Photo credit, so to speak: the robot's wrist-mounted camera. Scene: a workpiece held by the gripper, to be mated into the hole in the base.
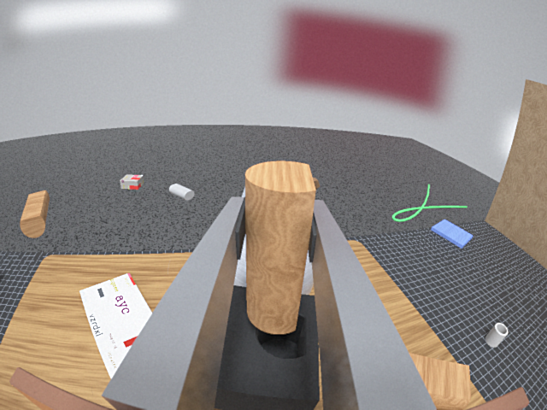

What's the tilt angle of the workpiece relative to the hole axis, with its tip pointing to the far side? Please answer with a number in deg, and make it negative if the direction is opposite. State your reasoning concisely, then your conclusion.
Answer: If it were straight, the workpiece would be seen about 41° from end-on
It's seen about 41° from end-on
Its tail end leans 41 - 41 = 0°
=> 0

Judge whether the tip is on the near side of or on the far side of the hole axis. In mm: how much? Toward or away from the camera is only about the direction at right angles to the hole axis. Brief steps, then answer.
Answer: Tip at (277, 310), hole at (287, 333)
Gap along the axis ≈ 19.5 mm
Pushed straight in, it lands at (274, 328)
Its miss has a component of 2.2 px to the far side
Scale that way ≈ 1.16 px/mm
Offset = 2.2 / 1.16 = 1.9 mm
=> 1.9 mm to the far side

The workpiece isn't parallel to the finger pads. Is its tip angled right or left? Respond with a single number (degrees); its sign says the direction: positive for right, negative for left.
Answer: -1

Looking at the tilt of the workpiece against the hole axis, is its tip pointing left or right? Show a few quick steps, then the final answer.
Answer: Tip at (277, 310)
50 mm back along its center line: (282, 245)
If it were straight, that would be at (287, 245)
The difference has a component of 4.6 px left
At about 1.96 px/mm, that's 4.6 / 1.96 = 2.3 mm
Its tail end leans asin(2.3 / 50) = 3° that way, so its tip points right
=> Right

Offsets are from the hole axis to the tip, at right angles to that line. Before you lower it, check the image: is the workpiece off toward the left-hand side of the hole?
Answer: Yes

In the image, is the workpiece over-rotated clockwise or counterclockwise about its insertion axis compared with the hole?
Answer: counterclockwise

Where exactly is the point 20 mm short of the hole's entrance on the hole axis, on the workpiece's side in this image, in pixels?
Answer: (291, 314)

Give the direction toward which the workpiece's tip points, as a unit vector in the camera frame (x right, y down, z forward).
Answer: [-0.04, 0.89, 0.46]
